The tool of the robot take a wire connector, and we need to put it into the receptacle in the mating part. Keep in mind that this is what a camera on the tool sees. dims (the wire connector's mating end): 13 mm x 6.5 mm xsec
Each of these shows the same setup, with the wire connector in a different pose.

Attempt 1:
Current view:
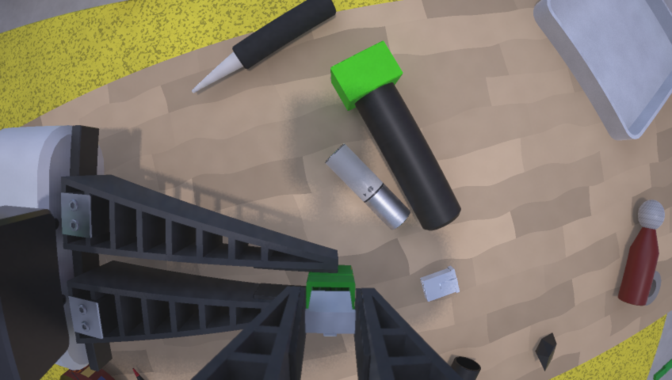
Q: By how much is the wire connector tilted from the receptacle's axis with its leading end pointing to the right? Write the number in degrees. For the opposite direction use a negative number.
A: 0
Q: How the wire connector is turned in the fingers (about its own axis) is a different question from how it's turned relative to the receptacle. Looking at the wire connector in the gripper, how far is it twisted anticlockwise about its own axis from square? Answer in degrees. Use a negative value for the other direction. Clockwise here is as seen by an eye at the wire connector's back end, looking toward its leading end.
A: 0
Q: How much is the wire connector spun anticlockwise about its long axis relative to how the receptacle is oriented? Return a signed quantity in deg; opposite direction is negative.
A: 0
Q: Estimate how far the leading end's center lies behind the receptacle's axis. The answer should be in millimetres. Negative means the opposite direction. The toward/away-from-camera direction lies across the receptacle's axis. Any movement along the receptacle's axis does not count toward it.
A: 0
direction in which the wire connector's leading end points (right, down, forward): [-0.02, -0.05, 1.00]

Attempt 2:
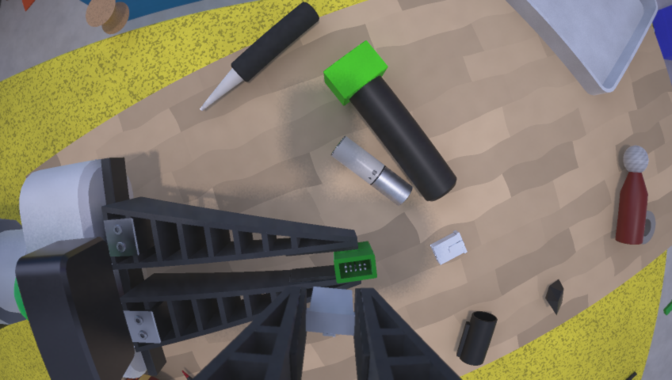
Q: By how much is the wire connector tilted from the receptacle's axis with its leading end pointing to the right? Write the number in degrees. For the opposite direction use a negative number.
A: 2
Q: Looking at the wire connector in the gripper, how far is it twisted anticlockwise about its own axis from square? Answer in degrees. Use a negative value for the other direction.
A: -4
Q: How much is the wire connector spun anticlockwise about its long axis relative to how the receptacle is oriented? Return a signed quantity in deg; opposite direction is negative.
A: -13
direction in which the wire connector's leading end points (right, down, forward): [0.01, -0.12, 0.99]
